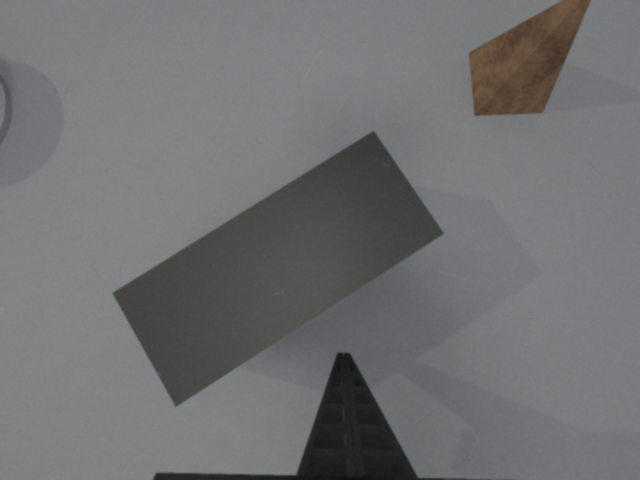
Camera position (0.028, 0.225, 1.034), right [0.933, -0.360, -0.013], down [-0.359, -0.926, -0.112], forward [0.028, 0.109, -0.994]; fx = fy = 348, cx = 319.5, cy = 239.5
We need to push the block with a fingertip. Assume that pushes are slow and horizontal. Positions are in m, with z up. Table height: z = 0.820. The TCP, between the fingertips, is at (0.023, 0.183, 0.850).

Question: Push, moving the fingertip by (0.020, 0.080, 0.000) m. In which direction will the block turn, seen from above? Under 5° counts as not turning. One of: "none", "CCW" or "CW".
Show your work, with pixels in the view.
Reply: The push goes from (343, 358) to (323, 202).
In the view, it goes mostly up.
The center of mass is at (287, 266).
The push's line passes right of the center of mass.
Pushing up, right of the center of mass, turns it counterclockwise.
Answer: CCW

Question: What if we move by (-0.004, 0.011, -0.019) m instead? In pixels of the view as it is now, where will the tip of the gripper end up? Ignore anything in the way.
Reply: (327, 335)

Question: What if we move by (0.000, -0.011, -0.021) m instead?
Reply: (348, 368)

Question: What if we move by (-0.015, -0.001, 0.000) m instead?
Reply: (317, 371)

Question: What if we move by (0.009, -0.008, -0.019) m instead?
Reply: (361, 359)

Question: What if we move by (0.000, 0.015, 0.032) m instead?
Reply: (334, 343)
